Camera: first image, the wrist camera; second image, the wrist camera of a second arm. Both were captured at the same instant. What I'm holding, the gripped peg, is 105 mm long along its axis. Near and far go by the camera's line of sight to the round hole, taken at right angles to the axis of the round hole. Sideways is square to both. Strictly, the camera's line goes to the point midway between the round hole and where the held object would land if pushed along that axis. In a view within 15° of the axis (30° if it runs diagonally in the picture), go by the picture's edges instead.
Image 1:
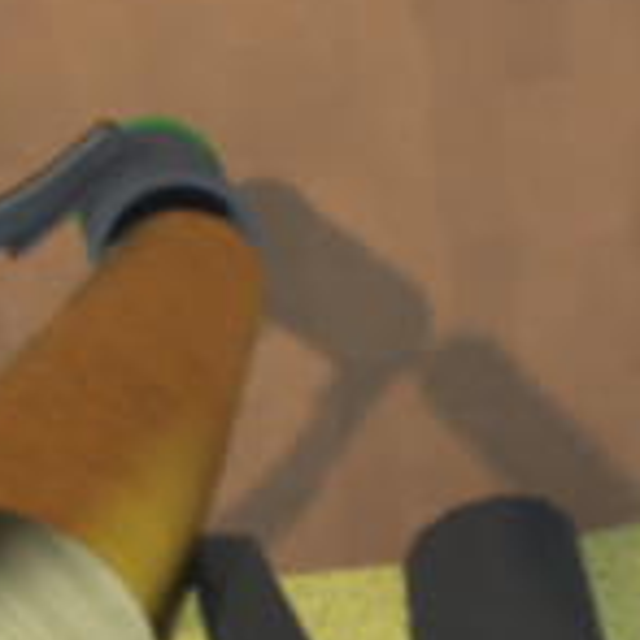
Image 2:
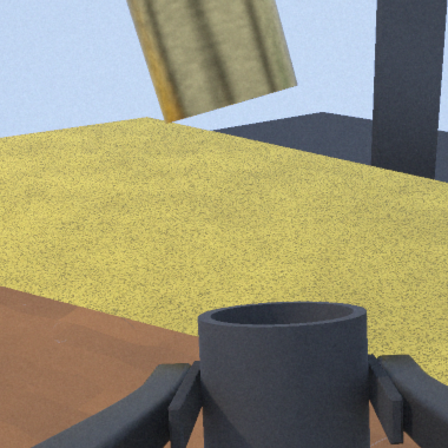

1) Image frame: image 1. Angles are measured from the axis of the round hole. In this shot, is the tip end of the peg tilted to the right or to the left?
It's tilted to the right.

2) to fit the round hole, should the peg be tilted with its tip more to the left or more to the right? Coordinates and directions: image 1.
left

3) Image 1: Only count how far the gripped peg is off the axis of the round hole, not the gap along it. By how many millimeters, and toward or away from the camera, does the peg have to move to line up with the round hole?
8 mm away from the camera.

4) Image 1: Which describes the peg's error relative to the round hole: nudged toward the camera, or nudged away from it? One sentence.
It's nudged toward the camera.

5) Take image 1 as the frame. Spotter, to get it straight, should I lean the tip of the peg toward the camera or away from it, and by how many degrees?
Toward the camera, 11°

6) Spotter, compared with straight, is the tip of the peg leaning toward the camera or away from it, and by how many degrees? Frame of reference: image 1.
Away from the camera, 11°
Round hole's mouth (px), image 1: (176, 254)
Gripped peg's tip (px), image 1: (182, 293)
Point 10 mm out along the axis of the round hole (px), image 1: (183, 270)
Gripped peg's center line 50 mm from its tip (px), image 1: (121, 405)
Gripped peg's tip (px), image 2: (231, 104)
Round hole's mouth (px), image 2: (282, 312)
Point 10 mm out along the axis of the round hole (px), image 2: (280, 262)
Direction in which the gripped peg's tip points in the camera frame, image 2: [0.27, 0.93, 0.26]
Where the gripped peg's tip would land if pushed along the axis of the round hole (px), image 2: (241, 313)
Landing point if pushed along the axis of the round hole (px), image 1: (152, 222)

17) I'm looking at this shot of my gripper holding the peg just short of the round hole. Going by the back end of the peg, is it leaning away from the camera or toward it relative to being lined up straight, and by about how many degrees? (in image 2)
Toward the camera, 9°

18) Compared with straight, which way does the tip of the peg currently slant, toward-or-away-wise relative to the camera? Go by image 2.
Away from the camera

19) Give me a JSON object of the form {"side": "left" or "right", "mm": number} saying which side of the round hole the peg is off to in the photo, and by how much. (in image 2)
{"side": "left", "mm": 8}
